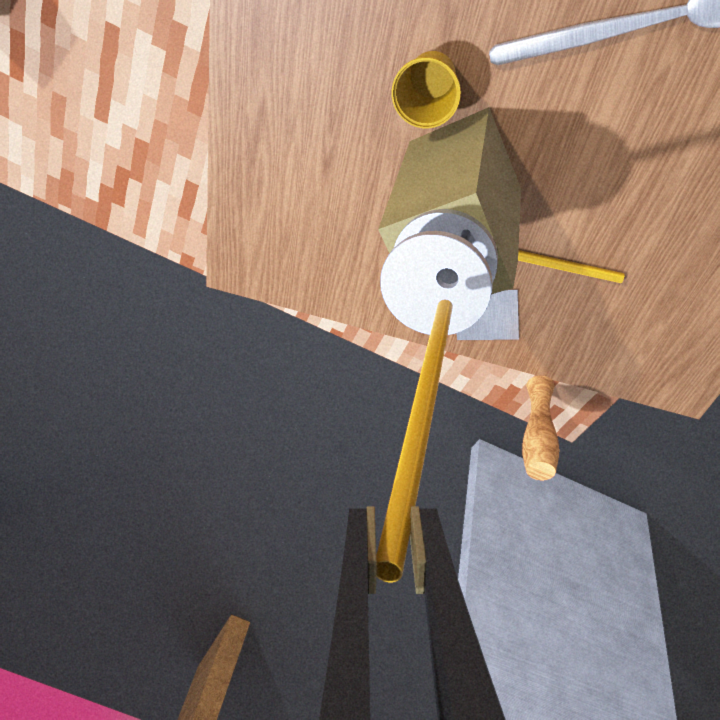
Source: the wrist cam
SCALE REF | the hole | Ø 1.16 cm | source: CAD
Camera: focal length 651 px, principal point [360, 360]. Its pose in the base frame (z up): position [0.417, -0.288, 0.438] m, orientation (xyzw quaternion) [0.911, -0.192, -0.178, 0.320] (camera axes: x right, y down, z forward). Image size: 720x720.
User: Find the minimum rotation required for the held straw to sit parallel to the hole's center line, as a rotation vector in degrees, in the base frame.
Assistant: [3, -6, 1]

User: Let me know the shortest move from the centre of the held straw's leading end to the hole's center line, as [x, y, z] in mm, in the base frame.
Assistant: [-1.0, 4.2, -0.6]

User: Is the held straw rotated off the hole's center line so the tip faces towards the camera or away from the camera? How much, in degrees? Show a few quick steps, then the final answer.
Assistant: If it were straight, the held straw would be seen about 30° from end-on
It's seen about 24° from end-on
Its rear end leans 30 - 24 = 6° towards the camera, so its tip points away from the camera
=> 6 deg away

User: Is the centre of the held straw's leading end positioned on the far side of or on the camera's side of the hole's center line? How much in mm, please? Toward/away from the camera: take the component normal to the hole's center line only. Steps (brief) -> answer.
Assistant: Tip at [445, 306], hole at [447, 278]
Gap along the axis ≈ 22.8 mm
Pushed straight in, it lands at [452, 285]
Its miss has a component of 4.7 px away from the camera
Scale that way ≈ 1.76 px/mm
Offset = 4.7 / 1.76 = 2.7 mm
=> 2.7 mm to the far side

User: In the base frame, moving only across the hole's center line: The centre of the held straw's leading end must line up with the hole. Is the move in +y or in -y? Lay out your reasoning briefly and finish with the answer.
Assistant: Move right ≈ -3.4 mm, along [0.78, -0.62, 0.09]
Move away from the camera ≈ -2.7 mm, along [-0.63, -0.77, 0.11]
y: -3.4 × -0.62 + -2.7 × -0.77 = 4.2 mm
=> +y
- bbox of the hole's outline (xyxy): [435, 268, 458, 288]
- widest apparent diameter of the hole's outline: 23 px
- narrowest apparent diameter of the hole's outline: 20 px
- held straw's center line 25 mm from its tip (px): [440, 329]
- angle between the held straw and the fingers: 13 deg
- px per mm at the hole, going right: 2.0
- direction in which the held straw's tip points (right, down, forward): [0.20, -0.47, 0.86]
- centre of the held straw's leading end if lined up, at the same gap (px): [439, 299]
